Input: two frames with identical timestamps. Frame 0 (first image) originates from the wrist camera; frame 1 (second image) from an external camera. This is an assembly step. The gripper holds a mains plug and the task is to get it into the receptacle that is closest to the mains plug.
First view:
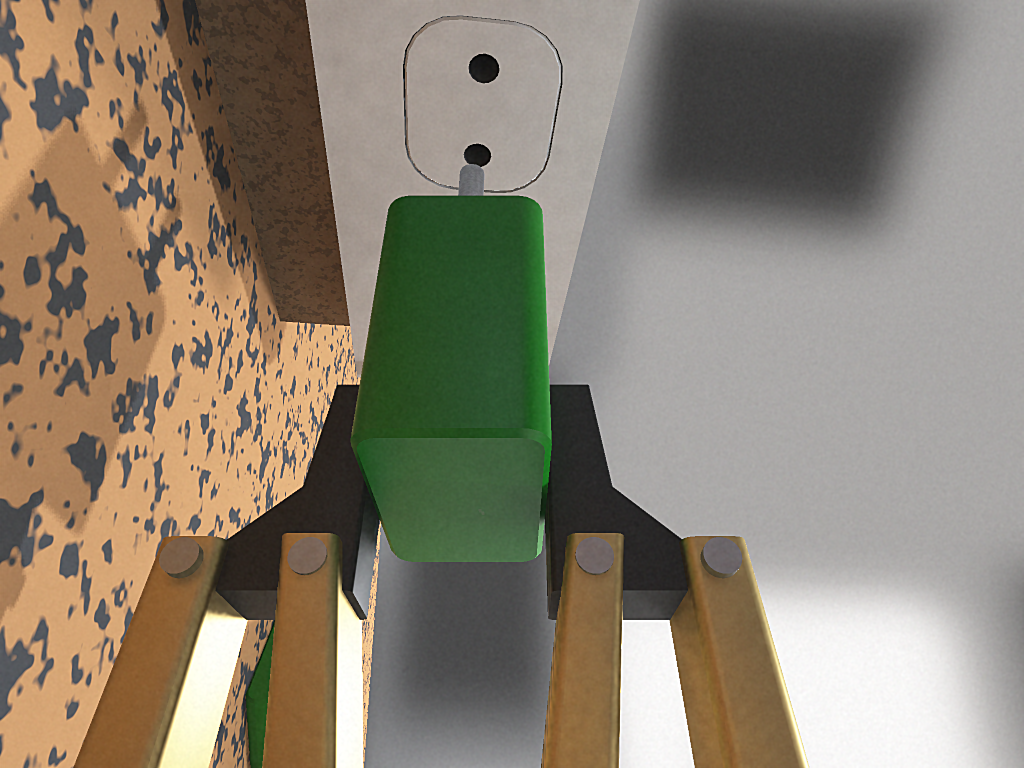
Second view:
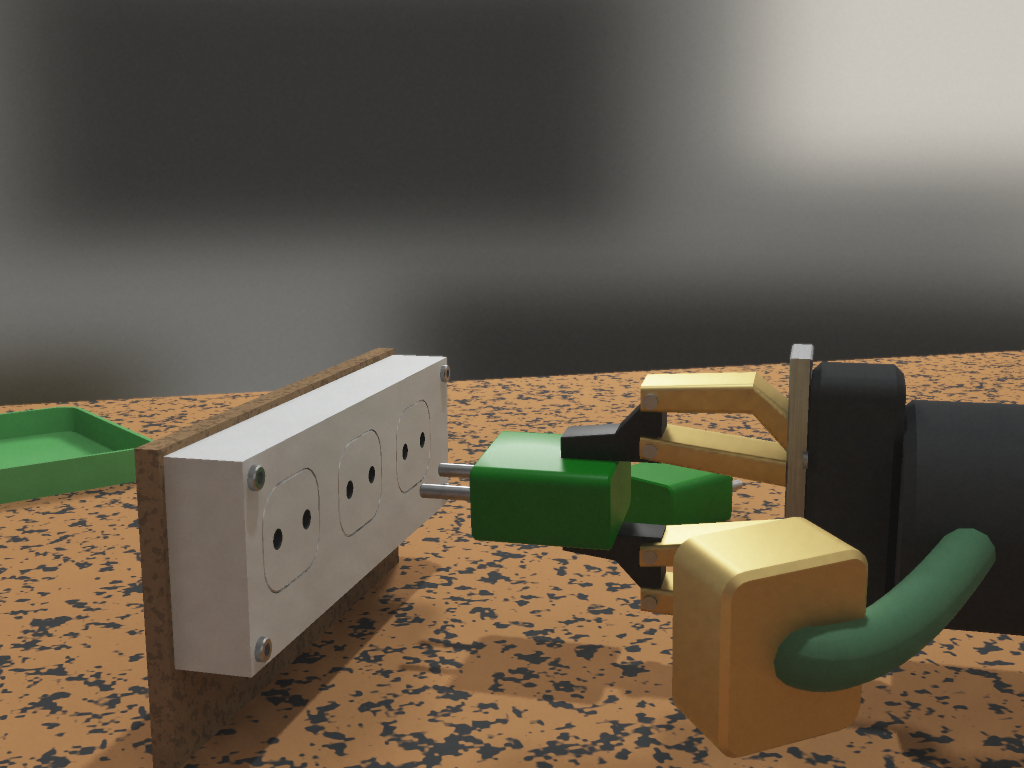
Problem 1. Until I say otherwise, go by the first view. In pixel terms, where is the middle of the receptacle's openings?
[480, 114]
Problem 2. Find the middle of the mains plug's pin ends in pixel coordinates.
[474, 214]
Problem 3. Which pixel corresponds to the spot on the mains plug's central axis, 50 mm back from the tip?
[463, 441]
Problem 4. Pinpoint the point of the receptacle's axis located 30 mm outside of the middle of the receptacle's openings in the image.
[475, 215]
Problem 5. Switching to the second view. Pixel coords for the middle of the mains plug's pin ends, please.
[430, 479]
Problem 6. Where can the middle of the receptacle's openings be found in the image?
[361, 482]
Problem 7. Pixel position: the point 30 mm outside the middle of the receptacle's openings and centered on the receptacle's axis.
[452, 488]
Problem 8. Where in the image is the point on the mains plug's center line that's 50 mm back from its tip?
[585, 489]
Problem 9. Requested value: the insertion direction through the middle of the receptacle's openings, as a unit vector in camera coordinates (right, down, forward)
[-0.97, -0.04, 0.25]
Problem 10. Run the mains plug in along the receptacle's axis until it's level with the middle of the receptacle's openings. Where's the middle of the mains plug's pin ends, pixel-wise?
[369, 476]
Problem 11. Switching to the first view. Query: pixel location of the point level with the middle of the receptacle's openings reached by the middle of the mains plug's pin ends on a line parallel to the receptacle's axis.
[477, 148]
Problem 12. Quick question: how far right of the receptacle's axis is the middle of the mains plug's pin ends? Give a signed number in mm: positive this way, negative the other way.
-0.2
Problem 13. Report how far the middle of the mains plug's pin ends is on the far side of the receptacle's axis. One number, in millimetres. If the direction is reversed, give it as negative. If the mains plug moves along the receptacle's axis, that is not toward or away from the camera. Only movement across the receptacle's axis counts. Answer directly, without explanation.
7.9
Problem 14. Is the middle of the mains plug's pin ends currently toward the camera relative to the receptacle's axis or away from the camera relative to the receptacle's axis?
Away
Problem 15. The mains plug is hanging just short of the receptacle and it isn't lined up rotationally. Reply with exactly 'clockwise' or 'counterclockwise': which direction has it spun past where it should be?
counterclockwise
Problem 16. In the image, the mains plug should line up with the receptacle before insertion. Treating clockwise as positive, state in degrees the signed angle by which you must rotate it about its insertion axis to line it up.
+6°
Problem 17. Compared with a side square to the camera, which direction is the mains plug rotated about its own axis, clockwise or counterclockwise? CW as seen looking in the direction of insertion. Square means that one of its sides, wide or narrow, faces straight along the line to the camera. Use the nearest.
Counterclockwise
